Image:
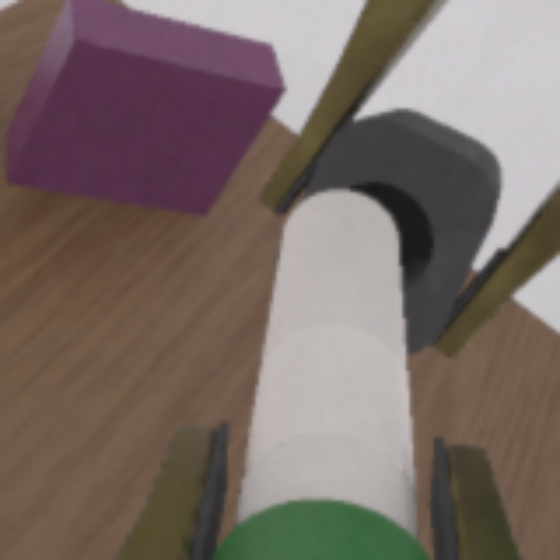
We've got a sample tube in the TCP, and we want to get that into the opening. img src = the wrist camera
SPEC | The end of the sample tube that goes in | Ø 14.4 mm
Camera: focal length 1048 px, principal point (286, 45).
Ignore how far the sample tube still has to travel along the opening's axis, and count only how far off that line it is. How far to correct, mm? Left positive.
-2.5 mm
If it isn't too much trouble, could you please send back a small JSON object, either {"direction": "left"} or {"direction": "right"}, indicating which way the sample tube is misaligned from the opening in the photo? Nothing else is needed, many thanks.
{"direction": "left"}
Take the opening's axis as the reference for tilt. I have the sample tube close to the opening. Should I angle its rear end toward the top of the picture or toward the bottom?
Top
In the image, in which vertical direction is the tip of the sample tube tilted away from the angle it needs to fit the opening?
Up
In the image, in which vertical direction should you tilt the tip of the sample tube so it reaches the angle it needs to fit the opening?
Down
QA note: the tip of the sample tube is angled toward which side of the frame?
Left
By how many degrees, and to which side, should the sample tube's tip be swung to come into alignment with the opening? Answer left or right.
8 degrees, right
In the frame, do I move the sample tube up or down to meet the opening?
down
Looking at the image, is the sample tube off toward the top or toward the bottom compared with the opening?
It's off toward the top of the image.
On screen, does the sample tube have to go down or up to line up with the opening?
Down
